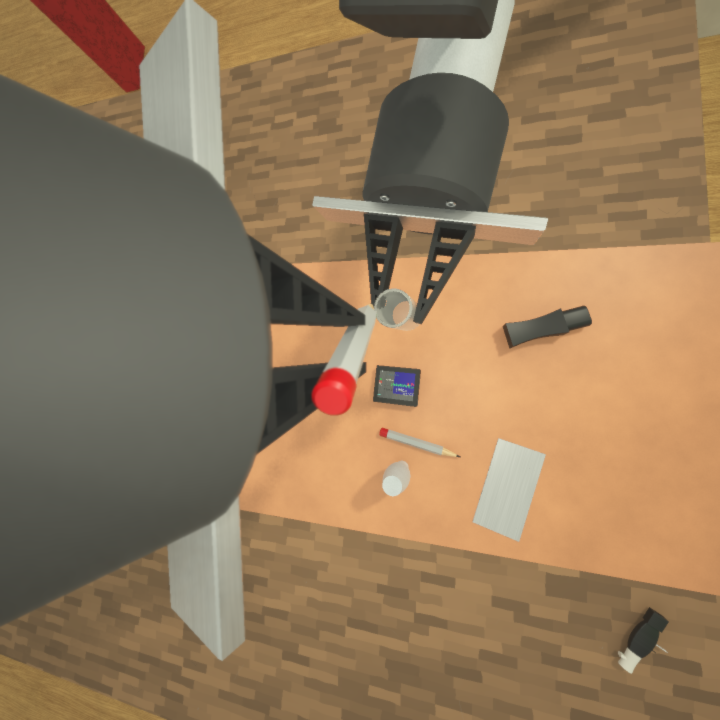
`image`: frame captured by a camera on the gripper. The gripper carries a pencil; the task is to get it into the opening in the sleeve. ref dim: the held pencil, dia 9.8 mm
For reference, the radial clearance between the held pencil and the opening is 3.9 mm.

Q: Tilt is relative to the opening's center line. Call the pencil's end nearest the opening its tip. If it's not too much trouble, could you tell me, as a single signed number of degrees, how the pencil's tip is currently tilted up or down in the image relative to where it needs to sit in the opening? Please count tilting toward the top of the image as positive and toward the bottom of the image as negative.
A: +21°
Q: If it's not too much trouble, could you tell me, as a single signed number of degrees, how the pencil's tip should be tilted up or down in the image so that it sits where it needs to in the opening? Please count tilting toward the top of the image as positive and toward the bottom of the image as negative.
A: -21°
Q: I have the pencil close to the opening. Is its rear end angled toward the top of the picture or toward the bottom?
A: Bottom
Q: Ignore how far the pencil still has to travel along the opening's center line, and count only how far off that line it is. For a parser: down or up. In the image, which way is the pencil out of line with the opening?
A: up
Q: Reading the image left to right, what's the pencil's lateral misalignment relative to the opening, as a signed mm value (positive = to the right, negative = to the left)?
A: -8.0 mm
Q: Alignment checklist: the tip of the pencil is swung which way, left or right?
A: left
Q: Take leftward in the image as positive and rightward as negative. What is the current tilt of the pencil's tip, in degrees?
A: 8°
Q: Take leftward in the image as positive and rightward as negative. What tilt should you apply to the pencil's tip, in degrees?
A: -8°
